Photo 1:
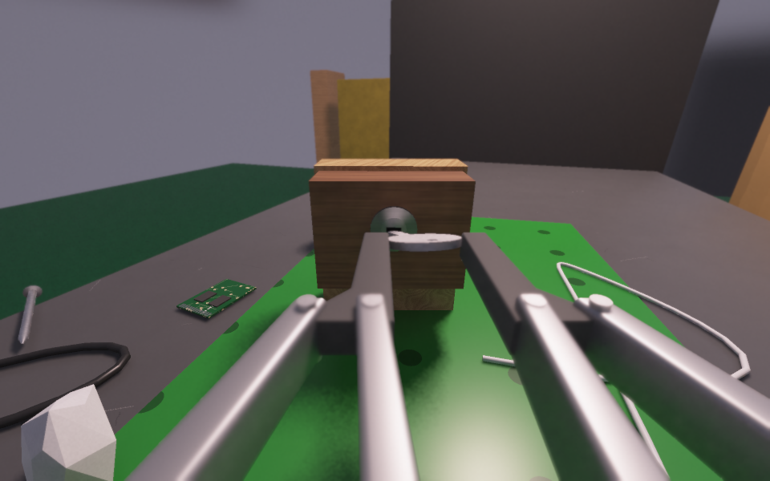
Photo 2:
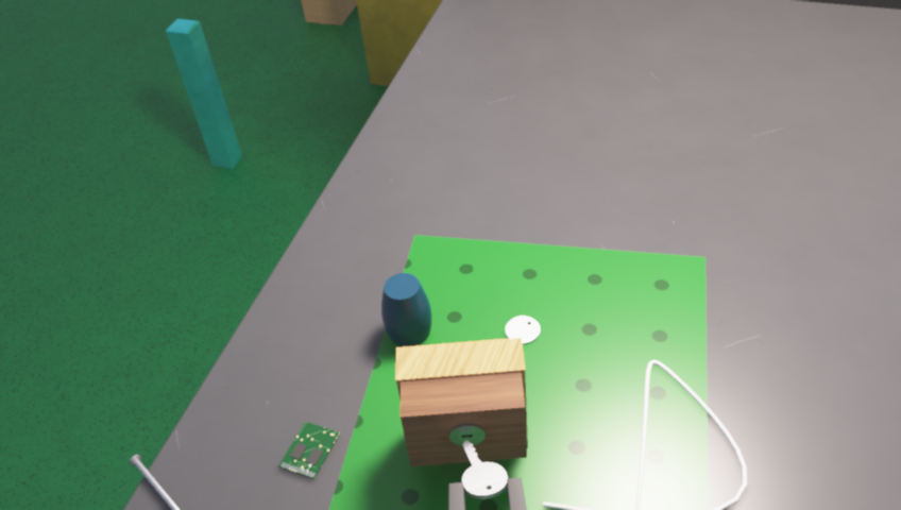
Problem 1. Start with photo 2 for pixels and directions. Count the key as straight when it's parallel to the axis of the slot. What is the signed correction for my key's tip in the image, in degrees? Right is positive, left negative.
15°

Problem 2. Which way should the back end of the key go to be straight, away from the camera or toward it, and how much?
Away from the camera, 16 degrees.

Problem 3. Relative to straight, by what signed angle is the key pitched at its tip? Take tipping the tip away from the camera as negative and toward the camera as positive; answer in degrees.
-16°

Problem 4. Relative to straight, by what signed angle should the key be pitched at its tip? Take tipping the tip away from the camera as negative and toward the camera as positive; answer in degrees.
+16°
